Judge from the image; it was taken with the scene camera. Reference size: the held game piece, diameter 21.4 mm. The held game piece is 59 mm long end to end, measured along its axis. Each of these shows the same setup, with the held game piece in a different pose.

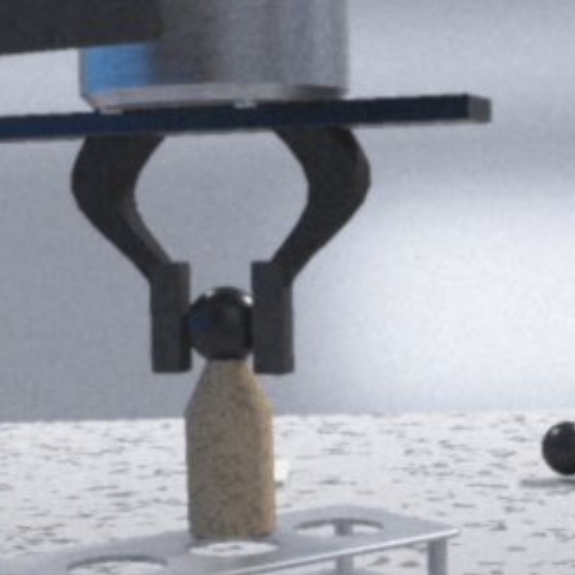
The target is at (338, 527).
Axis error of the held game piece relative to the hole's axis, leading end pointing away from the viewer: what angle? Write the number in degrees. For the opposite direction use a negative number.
-2
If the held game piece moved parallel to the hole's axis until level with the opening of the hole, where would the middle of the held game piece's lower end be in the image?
(232, 532)

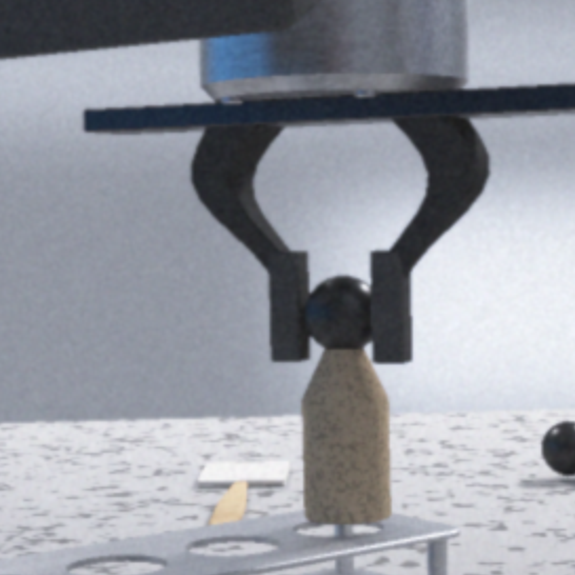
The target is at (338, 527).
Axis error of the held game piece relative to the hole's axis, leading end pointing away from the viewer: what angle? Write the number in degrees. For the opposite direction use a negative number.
0
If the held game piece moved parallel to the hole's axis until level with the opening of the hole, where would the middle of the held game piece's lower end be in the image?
(348, 526)

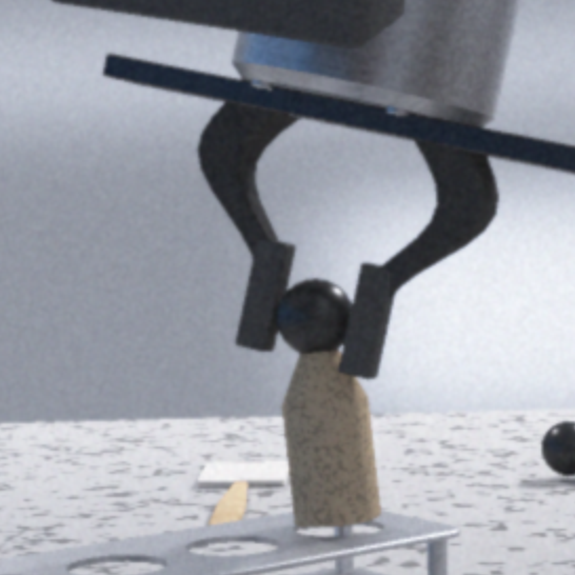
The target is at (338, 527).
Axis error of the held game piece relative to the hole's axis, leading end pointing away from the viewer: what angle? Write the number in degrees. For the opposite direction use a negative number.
-2
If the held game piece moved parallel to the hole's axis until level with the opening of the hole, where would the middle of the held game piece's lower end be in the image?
(338, 527)

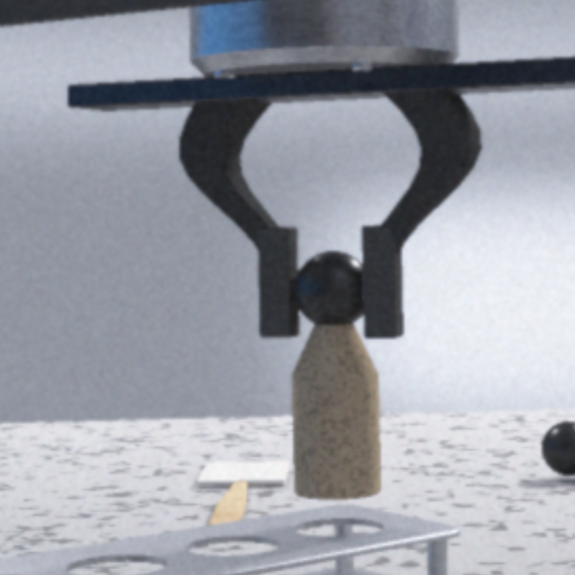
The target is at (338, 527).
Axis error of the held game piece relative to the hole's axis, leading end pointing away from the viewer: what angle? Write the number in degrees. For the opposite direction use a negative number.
0
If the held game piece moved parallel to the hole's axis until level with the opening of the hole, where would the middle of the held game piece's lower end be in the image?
(338, 527)
